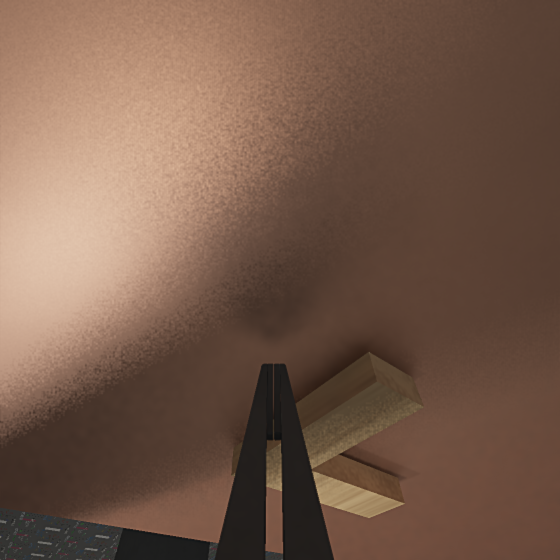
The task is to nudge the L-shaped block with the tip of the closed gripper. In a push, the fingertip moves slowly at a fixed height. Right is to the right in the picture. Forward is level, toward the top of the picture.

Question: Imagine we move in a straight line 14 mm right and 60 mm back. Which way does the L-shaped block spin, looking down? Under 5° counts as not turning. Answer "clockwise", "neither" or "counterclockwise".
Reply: neither

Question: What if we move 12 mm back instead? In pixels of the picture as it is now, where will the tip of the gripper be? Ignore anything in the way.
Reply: [274, 384]
